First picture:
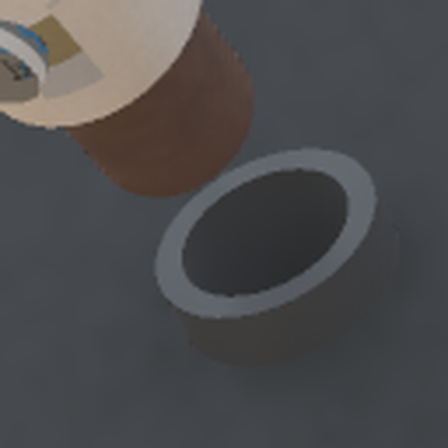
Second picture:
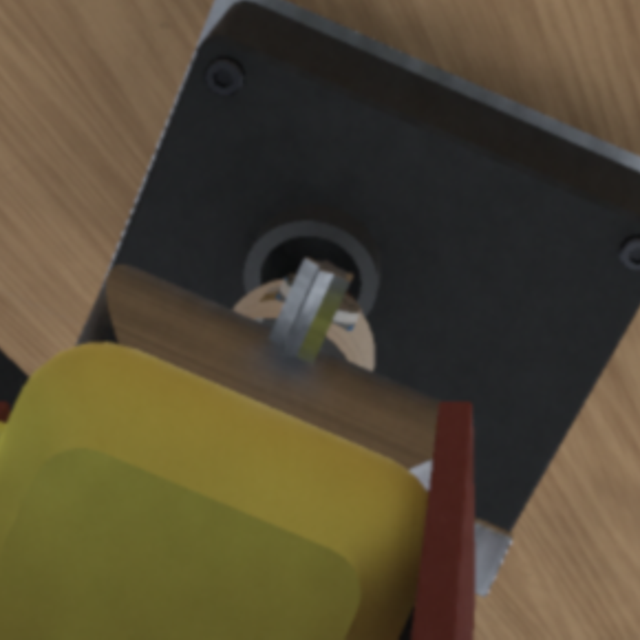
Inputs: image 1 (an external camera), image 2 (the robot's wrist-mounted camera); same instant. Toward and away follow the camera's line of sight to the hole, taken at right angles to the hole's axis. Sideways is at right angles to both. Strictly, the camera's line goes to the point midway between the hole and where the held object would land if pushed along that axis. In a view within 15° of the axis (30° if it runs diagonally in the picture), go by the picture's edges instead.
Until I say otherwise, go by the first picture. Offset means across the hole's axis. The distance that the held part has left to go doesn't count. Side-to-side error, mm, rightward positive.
-2.3 mm
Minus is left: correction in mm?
2.3 mm
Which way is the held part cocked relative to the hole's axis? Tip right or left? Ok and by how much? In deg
right, 8.0°
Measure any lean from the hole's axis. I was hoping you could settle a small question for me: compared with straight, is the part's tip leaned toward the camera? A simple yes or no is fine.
No
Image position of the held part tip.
(177, 123)
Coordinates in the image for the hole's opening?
(264, 231)
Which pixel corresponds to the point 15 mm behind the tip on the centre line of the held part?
(97, 27)
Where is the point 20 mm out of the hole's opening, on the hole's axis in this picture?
(174, 59)
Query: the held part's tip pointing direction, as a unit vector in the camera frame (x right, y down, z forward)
[0.35, 0.31, 0.88]
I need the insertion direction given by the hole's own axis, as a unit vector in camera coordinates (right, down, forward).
[0.33, 0.58, 0.74]
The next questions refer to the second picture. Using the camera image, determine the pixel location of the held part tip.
(311, 325)
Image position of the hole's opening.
(310, 281)
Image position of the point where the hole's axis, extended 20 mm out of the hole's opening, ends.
(288, 348)
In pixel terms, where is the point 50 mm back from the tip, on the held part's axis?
(255, 435)
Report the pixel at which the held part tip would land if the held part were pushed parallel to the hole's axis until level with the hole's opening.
(325, 280)
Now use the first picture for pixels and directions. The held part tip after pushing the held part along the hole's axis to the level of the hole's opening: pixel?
(240, 240)
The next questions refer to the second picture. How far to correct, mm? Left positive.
2.2 mm
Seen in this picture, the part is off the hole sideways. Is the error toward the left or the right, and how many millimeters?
Toward the right, 2.2 mm
